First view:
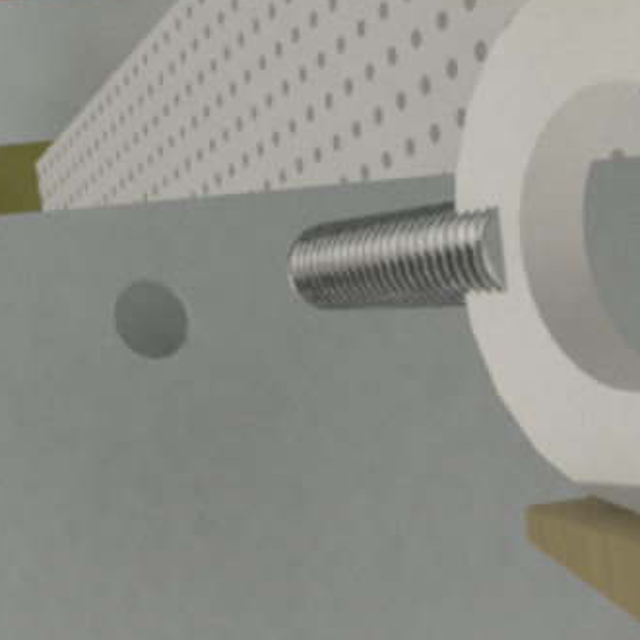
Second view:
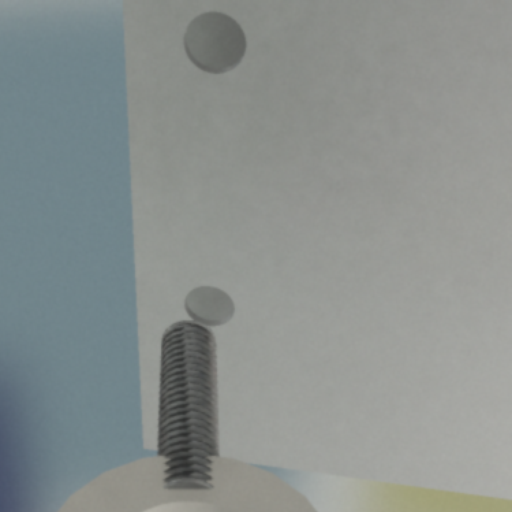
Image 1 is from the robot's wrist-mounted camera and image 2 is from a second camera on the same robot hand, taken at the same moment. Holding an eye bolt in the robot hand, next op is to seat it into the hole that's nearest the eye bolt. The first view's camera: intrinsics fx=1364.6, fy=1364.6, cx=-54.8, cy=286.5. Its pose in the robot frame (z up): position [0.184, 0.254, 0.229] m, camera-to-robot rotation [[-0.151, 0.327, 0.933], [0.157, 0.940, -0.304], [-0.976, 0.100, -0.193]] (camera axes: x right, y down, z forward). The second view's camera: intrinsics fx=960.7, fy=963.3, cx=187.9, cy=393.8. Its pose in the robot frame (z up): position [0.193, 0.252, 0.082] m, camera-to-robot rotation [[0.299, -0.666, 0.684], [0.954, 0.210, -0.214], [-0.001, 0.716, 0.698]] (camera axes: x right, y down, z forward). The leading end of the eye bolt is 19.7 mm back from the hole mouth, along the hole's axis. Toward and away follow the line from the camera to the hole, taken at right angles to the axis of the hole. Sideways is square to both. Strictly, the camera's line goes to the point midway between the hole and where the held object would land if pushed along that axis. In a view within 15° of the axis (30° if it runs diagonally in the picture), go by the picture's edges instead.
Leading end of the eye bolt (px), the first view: (325, 267)
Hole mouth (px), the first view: (153, 318)
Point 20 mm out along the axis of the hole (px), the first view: (225, 274)
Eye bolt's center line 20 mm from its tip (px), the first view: (452, 254)
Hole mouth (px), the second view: (209, 306)
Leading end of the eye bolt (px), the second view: (188, 340)
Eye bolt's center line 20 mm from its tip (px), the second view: (188, 442)
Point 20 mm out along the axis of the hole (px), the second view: (186, 390)
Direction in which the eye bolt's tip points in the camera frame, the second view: [0.00, -0.69, 0.73]
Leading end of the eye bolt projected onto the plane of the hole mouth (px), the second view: (211, 258)
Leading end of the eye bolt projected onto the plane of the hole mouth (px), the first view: (242, 310)
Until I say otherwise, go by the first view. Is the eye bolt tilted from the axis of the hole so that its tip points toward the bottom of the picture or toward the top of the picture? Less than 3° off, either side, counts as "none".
Up
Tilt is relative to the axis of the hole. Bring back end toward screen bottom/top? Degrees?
Toward screen top, 10°
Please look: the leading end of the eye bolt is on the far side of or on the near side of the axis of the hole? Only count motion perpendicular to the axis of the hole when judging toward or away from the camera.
Far side
